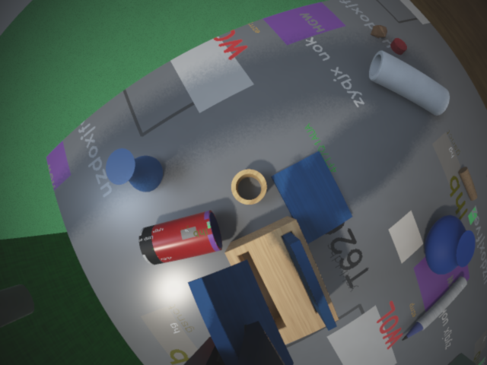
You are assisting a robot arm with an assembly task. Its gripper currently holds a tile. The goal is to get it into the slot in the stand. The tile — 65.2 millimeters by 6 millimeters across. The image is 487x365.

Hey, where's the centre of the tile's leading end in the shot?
[266, 316]
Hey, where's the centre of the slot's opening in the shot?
[263, 294]
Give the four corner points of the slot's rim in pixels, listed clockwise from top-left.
[237, 256], [248, 251], [286, 326], [276, 330]
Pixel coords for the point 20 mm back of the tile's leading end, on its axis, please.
[255, 332]
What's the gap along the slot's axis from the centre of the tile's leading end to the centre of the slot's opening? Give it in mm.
42 mm
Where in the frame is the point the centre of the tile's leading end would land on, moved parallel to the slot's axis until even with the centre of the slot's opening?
[263, 287]
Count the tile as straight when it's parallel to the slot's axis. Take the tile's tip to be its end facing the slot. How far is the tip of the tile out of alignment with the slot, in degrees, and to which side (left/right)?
16 degrees, right
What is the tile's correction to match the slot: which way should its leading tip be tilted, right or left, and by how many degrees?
Left, 16 degrees
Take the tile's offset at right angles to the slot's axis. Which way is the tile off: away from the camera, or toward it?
toward
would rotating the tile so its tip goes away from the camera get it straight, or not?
no
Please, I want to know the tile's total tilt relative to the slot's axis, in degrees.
18
